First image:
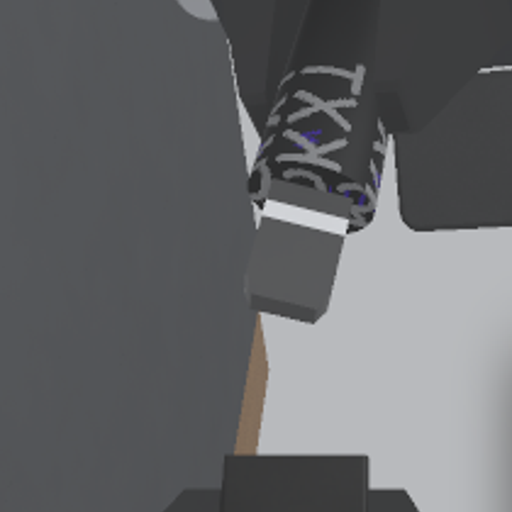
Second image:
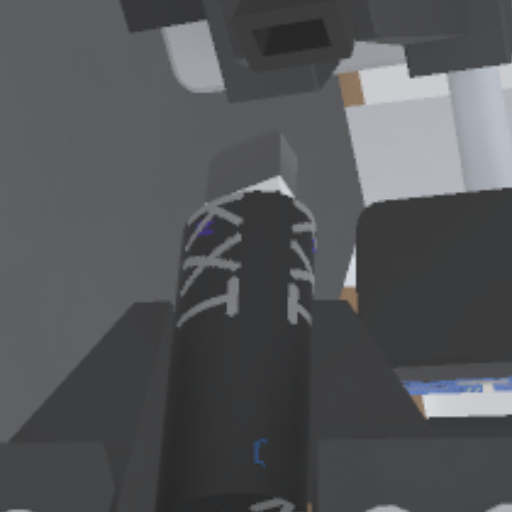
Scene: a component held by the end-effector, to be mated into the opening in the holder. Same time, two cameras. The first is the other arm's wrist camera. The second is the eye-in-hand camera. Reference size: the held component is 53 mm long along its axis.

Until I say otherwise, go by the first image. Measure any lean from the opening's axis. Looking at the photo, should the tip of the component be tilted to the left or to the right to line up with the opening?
To the right.

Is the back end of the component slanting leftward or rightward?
It slants rightward.

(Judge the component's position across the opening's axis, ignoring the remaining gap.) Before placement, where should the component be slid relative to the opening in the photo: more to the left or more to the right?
It should be slid more to the right.

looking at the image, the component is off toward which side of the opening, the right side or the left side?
the left side

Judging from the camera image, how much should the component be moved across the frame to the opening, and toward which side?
3 mm toward the right

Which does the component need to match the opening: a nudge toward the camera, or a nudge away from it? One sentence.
It needs a nudge away from the camera.
